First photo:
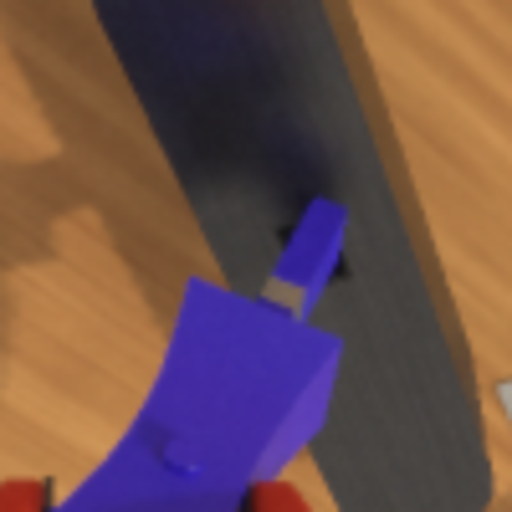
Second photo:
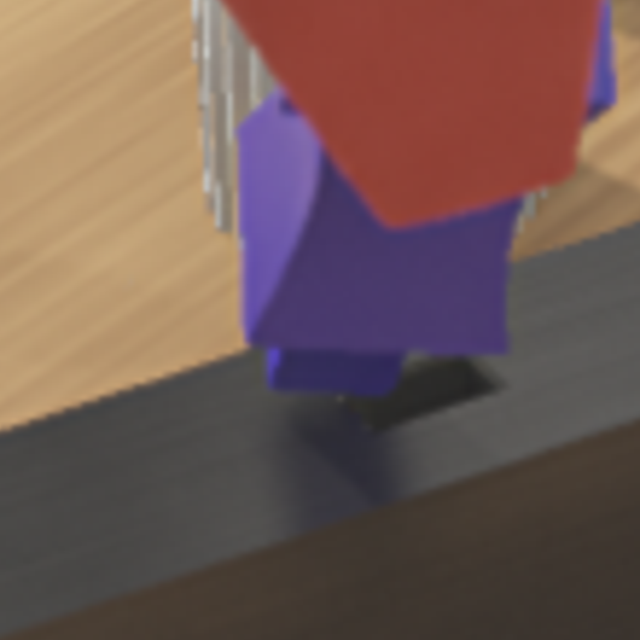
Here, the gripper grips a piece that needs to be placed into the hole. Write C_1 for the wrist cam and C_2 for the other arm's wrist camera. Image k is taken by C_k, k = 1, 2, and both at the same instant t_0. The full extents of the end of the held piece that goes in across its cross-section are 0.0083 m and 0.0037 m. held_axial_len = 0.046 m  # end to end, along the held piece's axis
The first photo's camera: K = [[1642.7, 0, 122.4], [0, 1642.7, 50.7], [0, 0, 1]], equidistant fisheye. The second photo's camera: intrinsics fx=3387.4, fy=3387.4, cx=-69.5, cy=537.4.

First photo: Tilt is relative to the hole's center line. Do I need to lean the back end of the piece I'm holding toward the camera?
Yes.
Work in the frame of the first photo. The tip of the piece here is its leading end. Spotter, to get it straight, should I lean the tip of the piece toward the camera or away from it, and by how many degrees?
Away from the camera, 4°
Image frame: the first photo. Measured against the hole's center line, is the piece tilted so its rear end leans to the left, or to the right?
left
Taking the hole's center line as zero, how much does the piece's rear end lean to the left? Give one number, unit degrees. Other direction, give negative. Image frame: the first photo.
+28
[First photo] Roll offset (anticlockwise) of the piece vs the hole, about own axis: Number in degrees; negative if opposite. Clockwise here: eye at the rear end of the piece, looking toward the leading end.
-23
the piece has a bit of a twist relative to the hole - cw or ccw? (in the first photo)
cw
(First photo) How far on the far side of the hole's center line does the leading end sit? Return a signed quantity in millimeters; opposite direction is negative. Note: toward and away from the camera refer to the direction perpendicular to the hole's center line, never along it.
-6.0
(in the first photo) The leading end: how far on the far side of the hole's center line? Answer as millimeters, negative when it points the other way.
-6.0
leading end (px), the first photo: (329,223)
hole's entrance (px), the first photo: (314,254)
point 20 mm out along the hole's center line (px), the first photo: (330,401)
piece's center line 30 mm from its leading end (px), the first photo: (203,453)
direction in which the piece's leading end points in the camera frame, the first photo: [0.46, -0.66, 0.59]
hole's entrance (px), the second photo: (421,388)
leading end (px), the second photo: (327,372)
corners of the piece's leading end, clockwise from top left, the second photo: (273,349), (378,353), (380,395), (275,391)
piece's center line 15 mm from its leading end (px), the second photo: (364,261)
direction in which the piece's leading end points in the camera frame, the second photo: [-0.05, 0.42, 0.90]
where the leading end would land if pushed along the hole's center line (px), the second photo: (327,389)
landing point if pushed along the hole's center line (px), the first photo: (328,213)
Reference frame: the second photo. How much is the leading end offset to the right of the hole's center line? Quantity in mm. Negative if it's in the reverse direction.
-6.3
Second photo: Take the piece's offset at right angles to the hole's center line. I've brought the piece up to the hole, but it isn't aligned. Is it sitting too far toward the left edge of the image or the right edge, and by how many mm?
The left edge, 6.3 mm
